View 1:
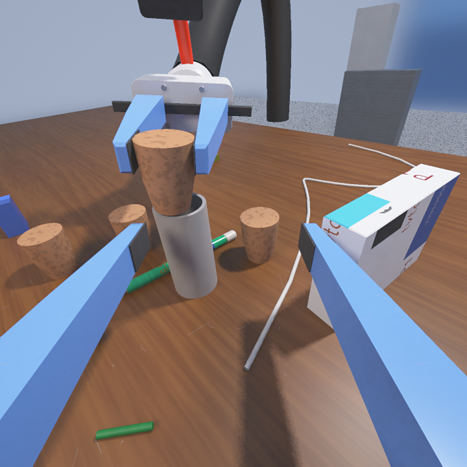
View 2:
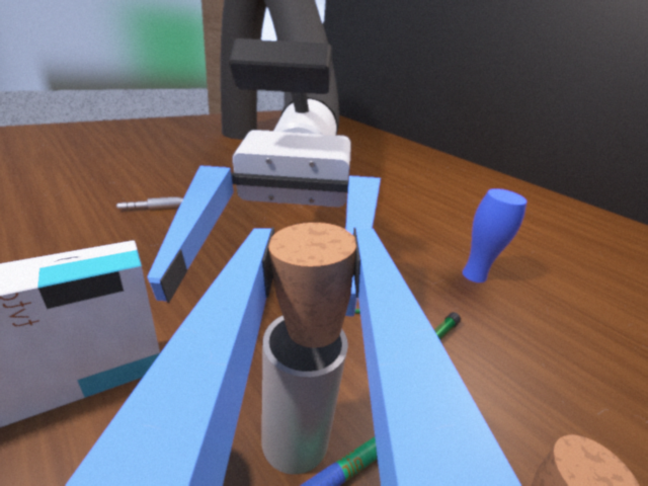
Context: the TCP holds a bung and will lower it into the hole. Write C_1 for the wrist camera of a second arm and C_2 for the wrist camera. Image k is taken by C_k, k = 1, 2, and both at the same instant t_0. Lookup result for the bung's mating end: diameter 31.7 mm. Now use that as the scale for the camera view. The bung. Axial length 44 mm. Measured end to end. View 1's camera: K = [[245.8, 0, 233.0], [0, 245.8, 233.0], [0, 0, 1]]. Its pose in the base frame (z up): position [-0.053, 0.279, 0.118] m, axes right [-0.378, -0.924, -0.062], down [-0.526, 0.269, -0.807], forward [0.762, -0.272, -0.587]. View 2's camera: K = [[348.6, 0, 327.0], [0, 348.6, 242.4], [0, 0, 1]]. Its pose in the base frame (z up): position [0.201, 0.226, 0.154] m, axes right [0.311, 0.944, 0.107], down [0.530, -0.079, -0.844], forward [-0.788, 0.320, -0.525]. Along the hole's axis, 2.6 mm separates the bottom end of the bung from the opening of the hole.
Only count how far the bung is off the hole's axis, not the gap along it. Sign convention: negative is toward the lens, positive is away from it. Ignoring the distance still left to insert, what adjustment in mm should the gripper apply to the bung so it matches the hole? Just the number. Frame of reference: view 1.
5
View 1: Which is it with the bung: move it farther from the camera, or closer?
Move it farther from the camera, 5 mm.
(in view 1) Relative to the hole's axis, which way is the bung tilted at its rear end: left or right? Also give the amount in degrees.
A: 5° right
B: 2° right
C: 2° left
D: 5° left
A
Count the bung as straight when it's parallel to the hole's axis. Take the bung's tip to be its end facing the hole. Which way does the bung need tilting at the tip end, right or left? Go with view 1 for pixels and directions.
Right
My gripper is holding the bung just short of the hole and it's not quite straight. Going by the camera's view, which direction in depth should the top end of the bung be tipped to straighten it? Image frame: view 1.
Away from the camera
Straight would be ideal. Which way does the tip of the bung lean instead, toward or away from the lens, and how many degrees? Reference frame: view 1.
Away from the lens, 4°
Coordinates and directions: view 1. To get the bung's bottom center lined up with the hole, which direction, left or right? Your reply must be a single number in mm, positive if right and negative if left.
5
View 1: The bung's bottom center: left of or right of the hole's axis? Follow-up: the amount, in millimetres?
left, 5 mm
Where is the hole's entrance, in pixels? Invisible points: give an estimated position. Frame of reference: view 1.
(179, 204)
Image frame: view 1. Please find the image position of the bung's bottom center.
(172, 205)
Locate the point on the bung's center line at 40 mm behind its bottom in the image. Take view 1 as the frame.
(165, 144)
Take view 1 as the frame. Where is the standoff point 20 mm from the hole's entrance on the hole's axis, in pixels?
(173, 177)
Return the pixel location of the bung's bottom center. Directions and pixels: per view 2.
(314, 327)
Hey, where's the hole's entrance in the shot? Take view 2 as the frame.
(305, 340)
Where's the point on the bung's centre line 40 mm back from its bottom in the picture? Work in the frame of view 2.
(312, 250)
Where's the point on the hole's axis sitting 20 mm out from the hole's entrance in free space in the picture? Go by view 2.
(309, 306)
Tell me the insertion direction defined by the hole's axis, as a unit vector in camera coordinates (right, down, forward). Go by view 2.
[-0.11, 0.84, 0.53]
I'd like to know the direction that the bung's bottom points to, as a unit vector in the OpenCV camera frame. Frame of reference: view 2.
[0.00, 0.87, 0.49]
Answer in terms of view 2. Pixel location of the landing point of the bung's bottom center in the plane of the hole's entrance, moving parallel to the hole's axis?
(314, 331)
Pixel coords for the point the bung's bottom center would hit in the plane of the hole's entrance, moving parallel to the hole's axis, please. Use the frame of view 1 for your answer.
(173, 209)
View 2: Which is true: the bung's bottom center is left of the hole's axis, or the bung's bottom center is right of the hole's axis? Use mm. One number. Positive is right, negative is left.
3
